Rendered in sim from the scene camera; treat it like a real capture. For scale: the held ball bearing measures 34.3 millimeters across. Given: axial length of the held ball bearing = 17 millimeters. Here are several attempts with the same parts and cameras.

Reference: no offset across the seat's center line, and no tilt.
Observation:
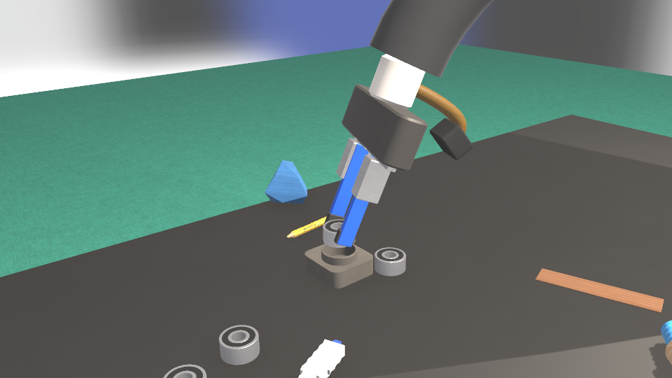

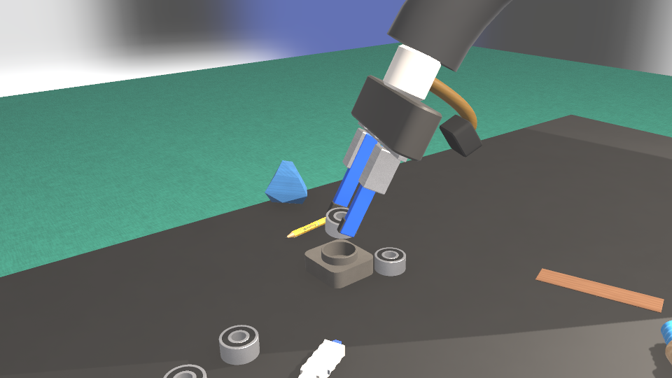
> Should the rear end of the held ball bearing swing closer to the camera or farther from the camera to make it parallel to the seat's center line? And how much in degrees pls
8° farther

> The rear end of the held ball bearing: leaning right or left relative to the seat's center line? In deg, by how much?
5° right
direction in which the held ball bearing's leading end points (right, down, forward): [-0.06, 0.86, 0.51]

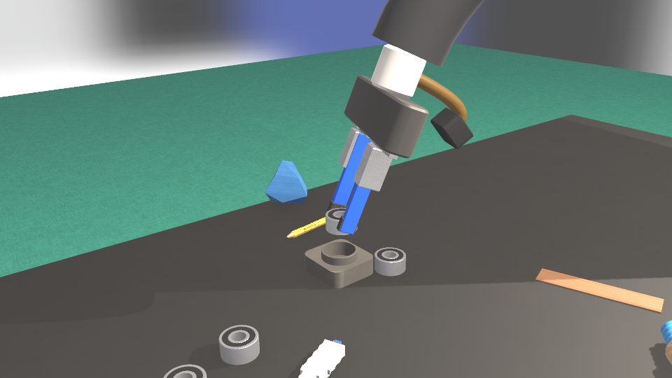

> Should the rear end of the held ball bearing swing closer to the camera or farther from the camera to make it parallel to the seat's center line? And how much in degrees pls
0°

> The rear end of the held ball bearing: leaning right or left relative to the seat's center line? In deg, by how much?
0°
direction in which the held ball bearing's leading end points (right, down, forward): [0.02, 0.92, 0.38]

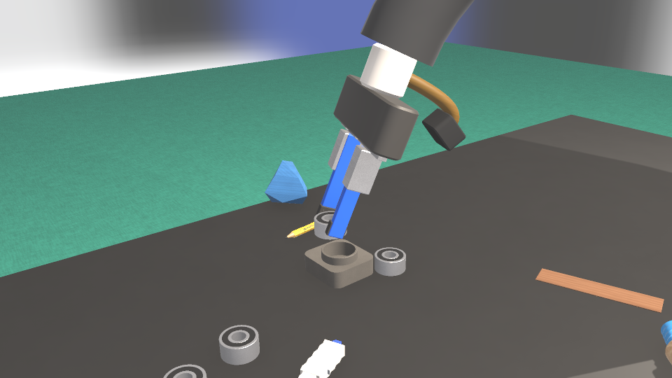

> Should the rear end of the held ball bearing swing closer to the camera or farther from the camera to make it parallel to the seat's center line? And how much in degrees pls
0°

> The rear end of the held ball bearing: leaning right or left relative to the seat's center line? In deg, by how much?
0°
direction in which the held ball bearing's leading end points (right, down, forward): [0.02, 0.92, 0.38]

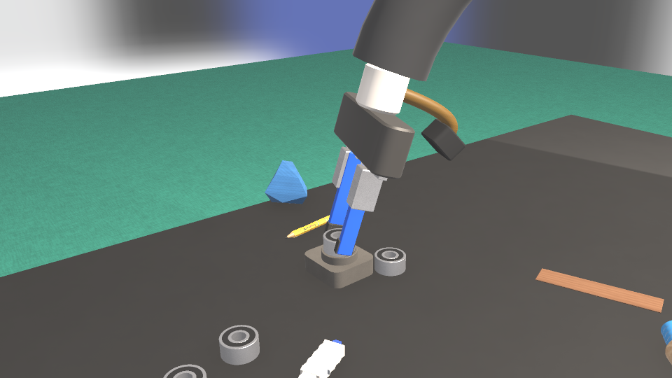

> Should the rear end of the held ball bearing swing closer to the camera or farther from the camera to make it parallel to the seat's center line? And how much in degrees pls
0°

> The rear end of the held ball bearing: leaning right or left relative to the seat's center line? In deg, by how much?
0°
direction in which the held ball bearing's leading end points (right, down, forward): [0.02, 0.92, 0.38]
